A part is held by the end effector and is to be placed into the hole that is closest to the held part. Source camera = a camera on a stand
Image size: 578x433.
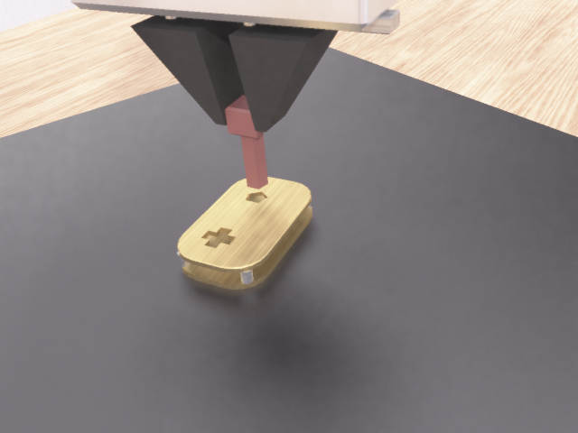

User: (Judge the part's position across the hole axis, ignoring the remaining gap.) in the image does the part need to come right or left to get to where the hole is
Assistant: left
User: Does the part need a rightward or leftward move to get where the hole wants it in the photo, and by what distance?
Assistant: Leftward, 1.0 mm
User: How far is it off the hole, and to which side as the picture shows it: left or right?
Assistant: 1.0 mm to the right
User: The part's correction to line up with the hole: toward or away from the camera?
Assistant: Away
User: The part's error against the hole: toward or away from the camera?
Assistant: Toward
